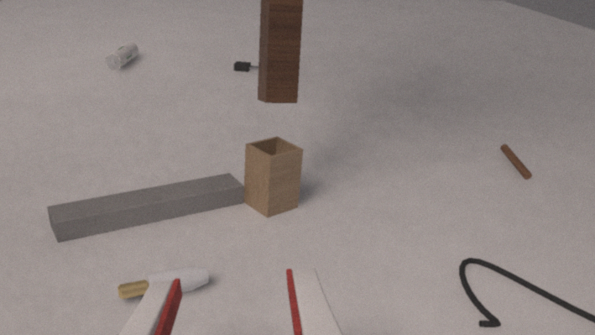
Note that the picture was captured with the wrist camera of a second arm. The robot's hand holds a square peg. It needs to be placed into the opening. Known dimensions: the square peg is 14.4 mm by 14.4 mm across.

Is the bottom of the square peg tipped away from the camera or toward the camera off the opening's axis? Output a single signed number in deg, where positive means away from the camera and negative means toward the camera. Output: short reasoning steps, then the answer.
If it were straight, the square peg would be seen about 73° from end-on
It's seen about 85° from end-on
Its top leans 85 - 73 = 12° away from the camera, so its bottom points toward the camera
Answer: -12
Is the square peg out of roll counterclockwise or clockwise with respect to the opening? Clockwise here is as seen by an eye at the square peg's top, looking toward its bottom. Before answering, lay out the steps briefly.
Across its bottom, its midline runs from [262, 101] to [291, 101]
Matched to the opening, that would run from [265, 102] to [288, 101]
So it's rolled about 23° clockwise
Answer: clockwise
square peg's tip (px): [276, 101]
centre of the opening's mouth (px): [274, 146]
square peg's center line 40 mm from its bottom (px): [281, 4]
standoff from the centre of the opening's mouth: 21.1 mm
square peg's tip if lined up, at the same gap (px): [276, 101]
